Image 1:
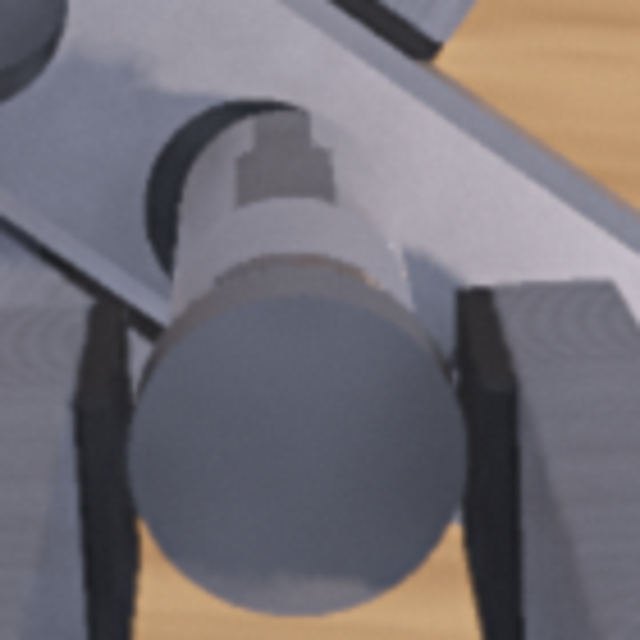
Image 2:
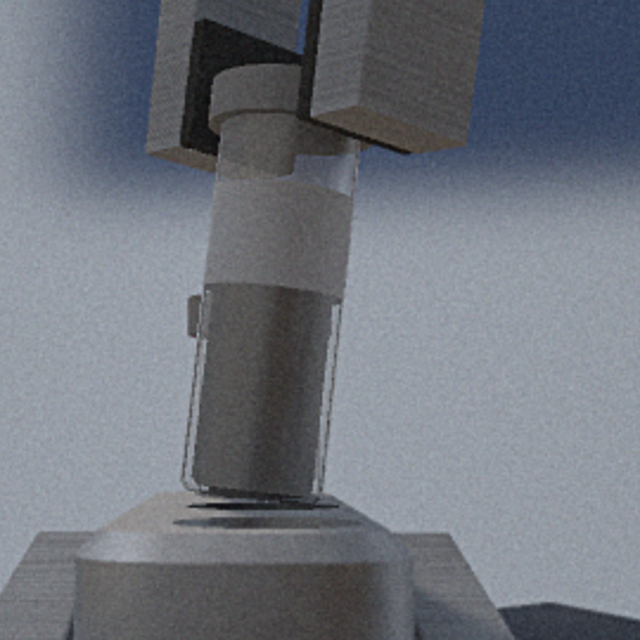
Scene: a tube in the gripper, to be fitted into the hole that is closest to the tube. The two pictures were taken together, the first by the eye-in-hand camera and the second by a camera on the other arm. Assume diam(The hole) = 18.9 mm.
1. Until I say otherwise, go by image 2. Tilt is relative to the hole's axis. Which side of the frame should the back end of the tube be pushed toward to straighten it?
Left

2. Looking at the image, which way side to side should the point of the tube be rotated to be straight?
Right

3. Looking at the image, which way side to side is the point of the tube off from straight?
Left

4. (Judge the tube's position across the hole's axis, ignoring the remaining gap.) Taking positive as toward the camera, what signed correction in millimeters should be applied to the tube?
+2.3 mm

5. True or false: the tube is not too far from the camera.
False

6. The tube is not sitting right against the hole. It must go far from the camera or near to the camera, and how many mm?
Near to the camera, by 2.3 mm.

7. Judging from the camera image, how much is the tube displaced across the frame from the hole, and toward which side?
1.6 mm toward the left

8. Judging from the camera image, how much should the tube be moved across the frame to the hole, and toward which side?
1.6 mm toward the right
